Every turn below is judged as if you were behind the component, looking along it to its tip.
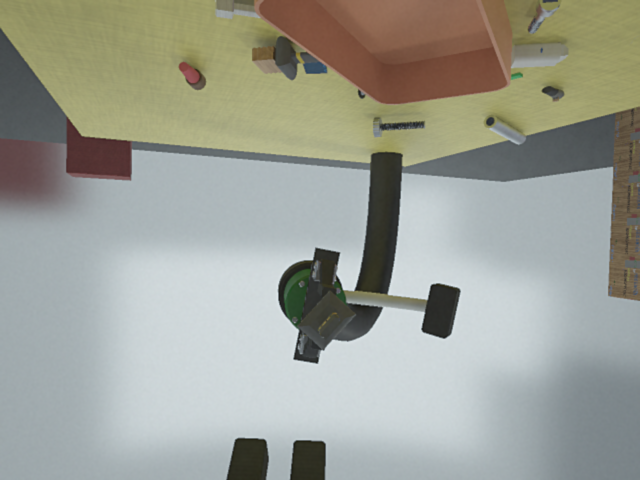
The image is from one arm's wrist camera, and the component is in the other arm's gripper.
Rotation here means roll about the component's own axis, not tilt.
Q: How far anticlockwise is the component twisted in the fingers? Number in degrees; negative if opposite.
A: 31.6
